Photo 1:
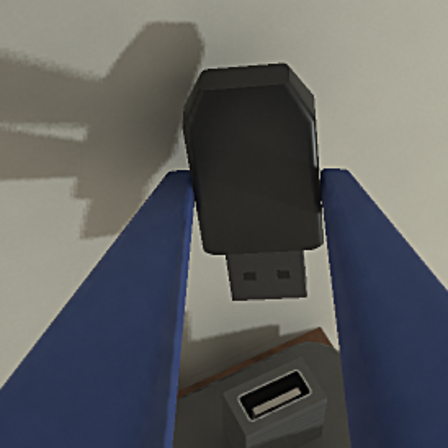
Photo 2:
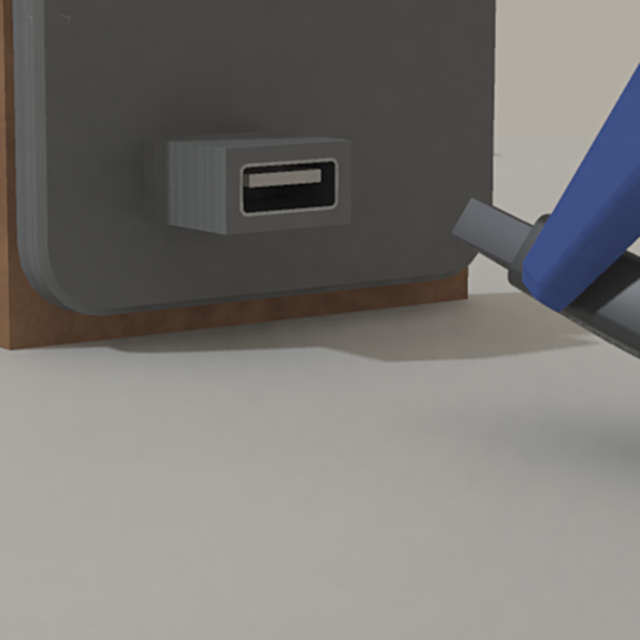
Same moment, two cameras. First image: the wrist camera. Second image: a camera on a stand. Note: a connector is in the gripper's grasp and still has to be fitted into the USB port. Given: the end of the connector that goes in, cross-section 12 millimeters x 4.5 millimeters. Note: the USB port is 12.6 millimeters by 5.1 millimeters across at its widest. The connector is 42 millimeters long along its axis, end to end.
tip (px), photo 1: [269, 290]
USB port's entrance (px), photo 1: [274, 395]
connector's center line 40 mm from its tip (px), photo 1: [245, 89]
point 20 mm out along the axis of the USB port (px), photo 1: [278, 342]
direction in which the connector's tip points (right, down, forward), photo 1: [0.15, 0.78, 0.61]
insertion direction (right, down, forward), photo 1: [0.06, 0.64, 0.77]
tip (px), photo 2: [497, 237]
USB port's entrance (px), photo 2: [289, 186]
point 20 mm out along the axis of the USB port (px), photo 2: [400, 202]
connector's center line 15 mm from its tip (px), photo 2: [598, 288]
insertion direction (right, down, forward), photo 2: [-0.51, -0.14, 0.85]
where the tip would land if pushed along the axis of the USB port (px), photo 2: [295, 206]
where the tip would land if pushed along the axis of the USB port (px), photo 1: [264, 387]

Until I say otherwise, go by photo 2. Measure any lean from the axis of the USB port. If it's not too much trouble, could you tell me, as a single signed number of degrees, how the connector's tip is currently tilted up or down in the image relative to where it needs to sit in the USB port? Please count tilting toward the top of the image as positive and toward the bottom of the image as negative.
+12.7°

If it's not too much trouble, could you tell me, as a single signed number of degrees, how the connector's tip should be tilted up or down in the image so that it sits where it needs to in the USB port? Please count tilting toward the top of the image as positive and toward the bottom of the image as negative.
-12.7°

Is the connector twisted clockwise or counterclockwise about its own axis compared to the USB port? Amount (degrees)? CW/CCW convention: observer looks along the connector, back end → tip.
clockwise, 27.7°

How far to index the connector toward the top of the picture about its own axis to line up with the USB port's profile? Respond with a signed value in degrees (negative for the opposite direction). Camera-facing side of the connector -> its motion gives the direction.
-27.7

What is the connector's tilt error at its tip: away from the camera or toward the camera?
The tip is off by 2.3° toward the camera.

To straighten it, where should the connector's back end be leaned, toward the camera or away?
It should be leaned toward the camera.

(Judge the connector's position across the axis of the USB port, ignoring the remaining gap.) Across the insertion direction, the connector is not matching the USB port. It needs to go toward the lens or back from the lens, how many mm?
Toward the lens, 1.2 mm.

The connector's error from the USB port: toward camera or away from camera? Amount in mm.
Away from camera, 1.2 mm.

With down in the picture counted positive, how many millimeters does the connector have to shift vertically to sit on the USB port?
-2.0 mm

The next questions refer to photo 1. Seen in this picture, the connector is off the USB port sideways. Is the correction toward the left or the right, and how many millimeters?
Toward the right, 1.9 mm

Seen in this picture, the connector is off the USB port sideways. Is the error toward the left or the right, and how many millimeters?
Toward the left, 1.9 mm
